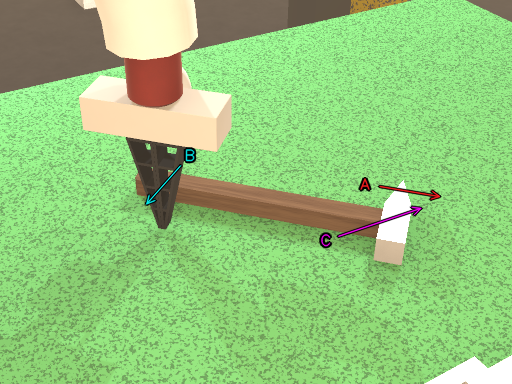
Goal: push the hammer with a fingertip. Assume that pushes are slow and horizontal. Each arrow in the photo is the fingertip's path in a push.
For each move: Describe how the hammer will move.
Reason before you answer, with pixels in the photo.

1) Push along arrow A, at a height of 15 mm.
Center of mass: [374, 222]
Path: [379, 186] to [439, 196]
Looking along the push, its line passes 57 mm left of the center of mass.
Pushing on the left turns it clockwise.
Answer: It slides, and turns clockwise by about 25° (seen from above).
